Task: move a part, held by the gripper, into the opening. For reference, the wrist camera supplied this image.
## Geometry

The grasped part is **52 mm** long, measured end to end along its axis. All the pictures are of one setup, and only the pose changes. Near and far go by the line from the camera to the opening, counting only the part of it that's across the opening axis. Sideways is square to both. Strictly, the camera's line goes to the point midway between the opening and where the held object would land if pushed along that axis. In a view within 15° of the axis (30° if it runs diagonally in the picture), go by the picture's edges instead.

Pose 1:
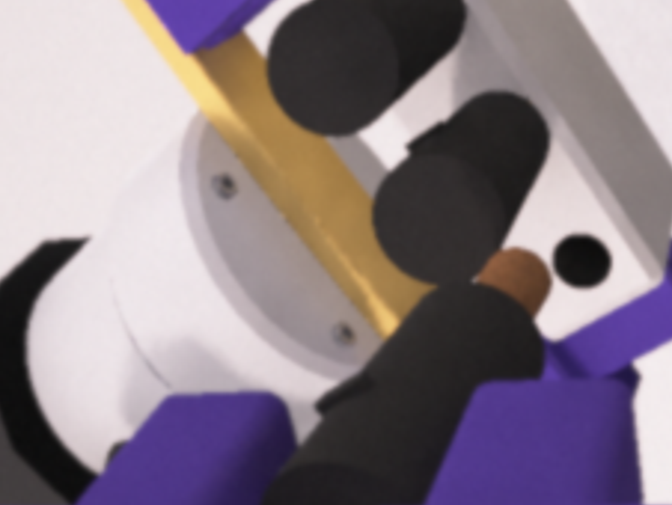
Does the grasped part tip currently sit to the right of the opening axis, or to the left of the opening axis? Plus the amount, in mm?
Left, 6.9 mm

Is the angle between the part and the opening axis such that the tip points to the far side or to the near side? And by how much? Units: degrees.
Near side, 3 degrees

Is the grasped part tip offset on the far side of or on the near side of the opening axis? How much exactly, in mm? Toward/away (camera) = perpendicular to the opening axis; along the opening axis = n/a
Near side, 12.2 mm

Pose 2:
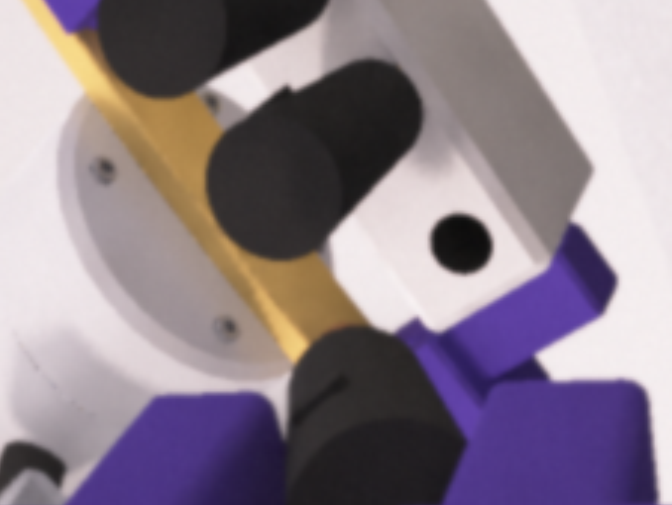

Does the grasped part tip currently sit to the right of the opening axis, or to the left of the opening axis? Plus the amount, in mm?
Left, 8.1 mm

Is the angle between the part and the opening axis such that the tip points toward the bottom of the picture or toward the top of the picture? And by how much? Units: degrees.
Down, 9 degrees

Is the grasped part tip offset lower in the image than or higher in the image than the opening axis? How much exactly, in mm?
Lower, 3.2 mm

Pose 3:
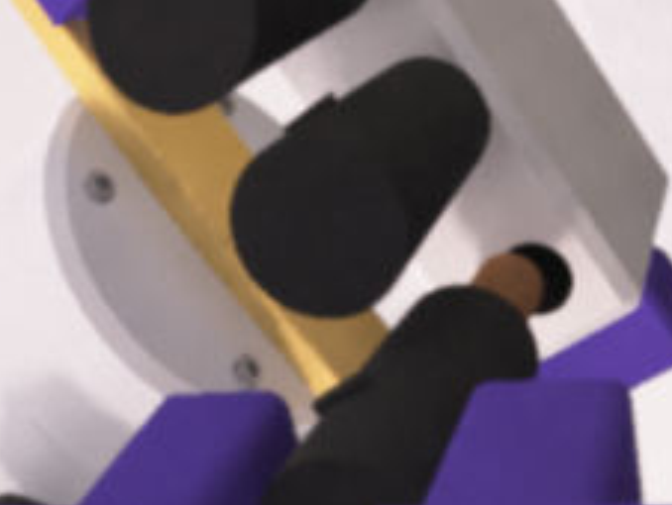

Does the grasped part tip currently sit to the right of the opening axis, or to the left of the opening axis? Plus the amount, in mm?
Left, 2.4 mm

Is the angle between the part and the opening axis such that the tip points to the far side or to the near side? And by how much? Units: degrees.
Near side, 2 degrees

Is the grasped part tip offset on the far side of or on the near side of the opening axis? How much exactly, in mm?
Far side, 1.7 mm

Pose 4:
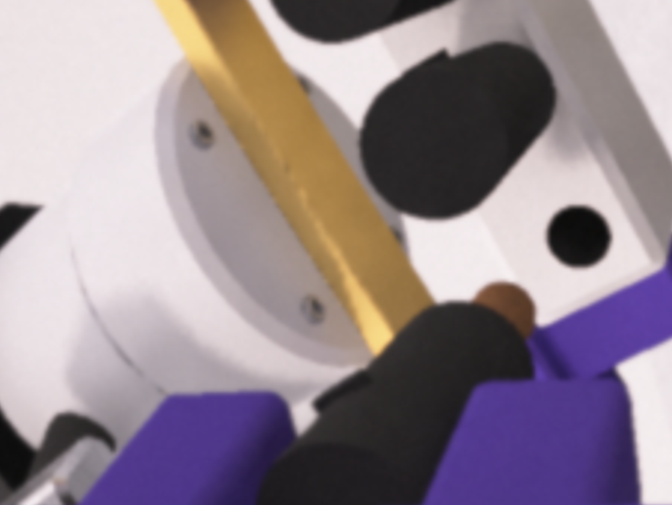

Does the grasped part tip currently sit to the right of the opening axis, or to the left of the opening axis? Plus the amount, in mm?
Left, 3.4 mm

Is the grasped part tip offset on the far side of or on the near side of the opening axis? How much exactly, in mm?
Far side, 4.0 mm

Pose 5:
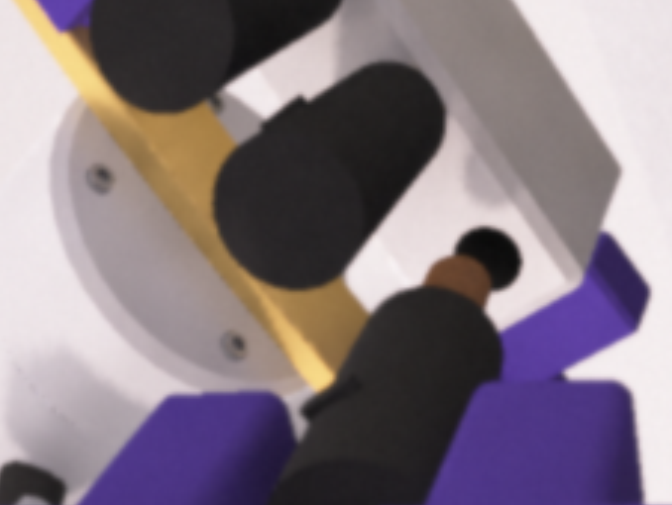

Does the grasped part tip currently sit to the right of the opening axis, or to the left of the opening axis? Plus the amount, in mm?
Left, 1.6 mm

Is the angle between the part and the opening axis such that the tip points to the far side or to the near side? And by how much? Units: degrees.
Far side, 3 degrees

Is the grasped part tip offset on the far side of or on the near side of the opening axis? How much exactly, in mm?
Near side, 2.1 mm

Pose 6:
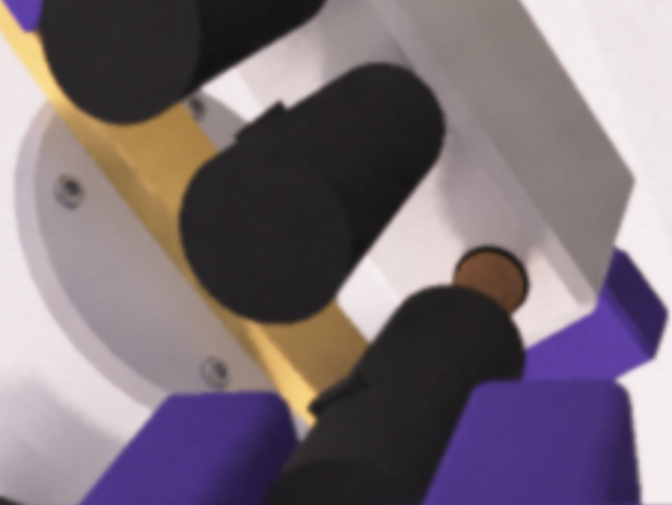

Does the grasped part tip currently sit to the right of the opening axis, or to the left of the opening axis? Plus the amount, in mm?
0.0 mm

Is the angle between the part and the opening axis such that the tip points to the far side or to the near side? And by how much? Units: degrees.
0 degrees

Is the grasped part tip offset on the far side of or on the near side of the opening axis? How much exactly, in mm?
0.0 mm

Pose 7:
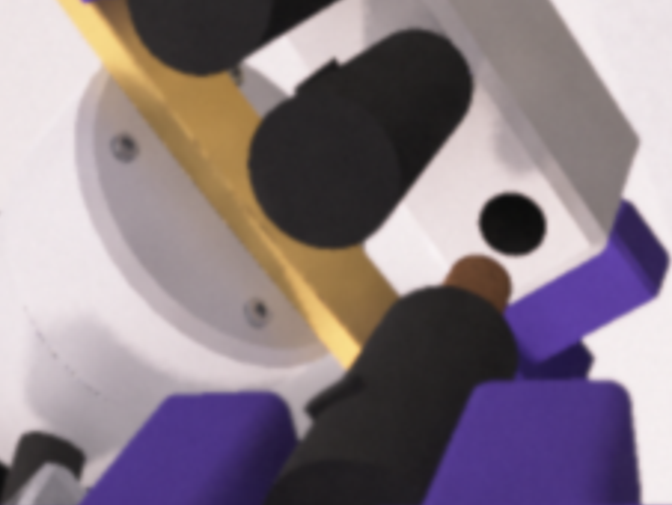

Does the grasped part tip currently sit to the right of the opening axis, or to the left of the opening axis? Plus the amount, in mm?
0.0 mm

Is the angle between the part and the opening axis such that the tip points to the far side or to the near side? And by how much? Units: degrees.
Far side, 2 degrees

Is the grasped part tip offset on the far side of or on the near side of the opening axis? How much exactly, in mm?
Far side, 0.4 mm

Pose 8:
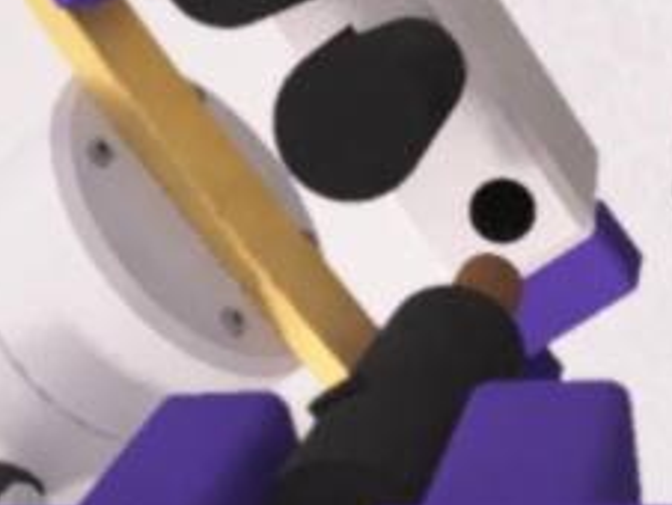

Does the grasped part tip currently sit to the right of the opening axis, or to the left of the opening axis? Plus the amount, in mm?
Right, 1.6 mm

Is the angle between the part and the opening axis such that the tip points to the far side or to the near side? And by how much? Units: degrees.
Near side, 7 degrees

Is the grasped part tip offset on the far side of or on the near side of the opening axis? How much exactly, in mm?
Far side, 2.6 mm
